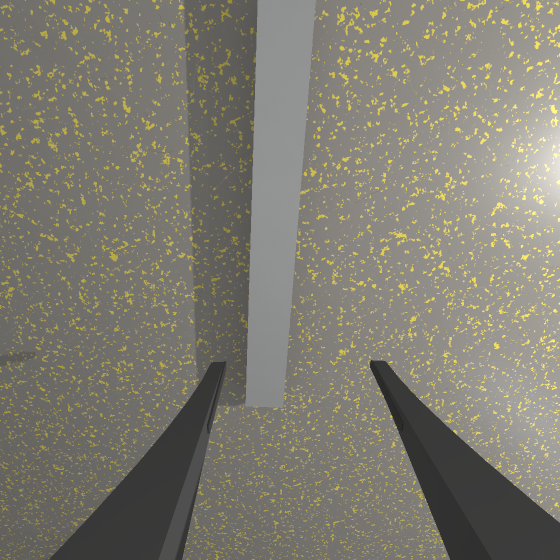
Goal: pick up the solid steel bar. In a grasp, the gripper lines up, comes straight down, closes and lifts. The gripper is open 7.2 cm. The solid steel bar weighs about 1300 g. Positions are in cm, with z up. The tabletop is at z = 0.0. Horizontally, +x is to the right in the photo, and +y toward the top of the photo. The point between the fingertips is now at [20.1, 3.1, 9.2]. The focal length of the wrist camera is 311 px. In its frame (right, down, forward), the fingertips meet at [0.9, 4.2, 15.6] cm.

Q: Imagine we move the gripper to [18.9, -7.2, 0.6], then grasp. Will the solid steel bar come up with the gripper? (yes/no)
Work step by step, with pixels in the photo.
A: Open fingertips: [234, 405] and [316, 405]
Their height above the table: 0.6 cm
Way in: clear.
Between the pads: nothing. They close 0.8 cm to the side of it.
Answer: no
